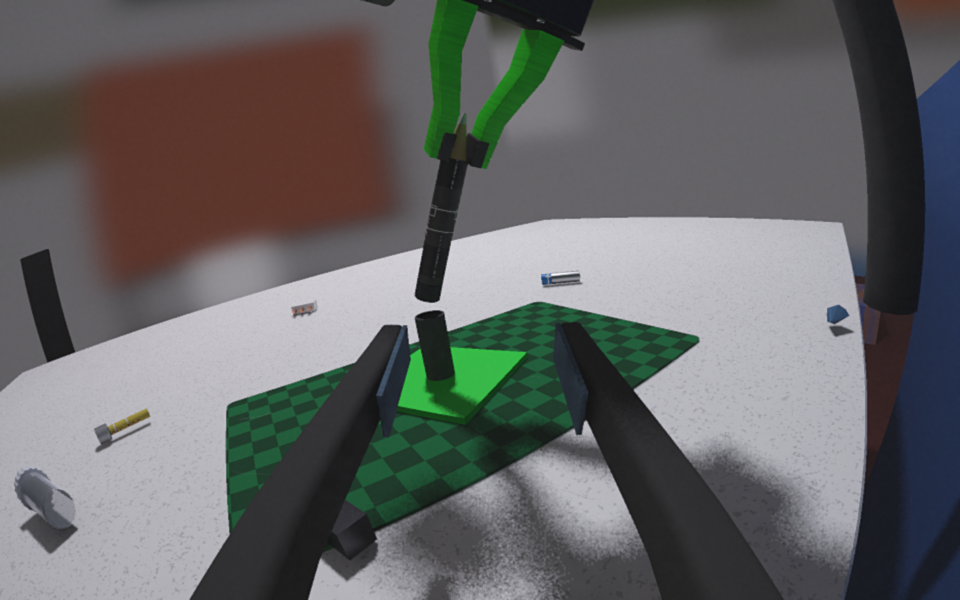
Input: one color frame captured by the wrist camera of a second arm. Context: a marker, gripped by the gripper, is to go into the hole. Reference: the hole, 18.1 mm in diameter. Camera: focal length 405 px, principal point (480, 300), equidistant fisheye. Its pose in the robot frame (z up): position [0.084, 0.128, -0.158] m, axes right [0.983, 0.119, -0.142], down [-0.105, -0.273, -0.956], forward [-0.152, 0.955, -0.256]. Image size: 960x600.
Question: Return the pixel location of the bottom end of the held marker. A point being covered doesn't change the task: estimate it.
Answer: (426, 298)
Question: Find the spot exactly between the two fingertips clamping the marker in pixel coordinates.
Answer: (454, 158)
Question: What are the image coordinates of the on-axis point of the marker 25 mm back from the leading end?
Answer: (433, 262)
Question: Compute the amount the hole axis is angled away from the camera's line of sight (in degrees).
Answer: 74.3
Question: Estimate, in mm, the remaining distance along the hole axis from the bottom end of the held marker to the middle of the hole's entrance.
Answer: 13.4 mm
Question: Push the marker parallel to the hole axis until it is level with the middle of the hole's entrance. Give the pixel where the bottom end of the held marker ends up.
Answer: (430, 317)
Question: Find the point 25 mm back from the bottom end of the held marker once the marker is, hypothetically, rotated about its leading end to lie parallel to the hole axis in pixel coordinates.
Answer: (420, 262)
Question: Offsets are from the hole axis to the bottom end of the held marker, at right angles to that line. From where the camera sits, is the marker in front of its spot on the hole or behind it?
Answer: in front
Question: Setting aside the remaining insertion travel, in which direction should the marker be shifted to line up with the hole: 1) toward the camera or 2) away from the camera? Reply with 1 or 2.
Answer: 2
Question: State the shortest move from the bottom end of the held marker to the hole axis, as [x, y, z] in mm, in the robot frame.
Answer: [-2.7, 7.7, 0.0]
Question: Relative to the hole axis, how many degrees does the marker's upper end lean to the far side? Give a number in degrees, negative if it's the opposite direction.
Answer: -6.3
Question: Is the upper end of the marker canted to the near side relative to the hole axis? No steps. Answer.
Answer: Yes
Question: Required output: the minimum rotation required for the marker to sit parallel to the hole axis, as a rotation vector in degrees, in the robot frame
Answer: [0, -21, 0]
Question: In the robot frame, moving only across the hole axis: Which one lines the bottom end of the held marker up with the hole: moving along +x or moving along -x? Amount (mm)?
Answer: 2.7 mm -x
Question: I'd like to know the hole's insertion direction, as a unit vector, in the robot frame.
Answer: [0.00, 0.00, -1.00]
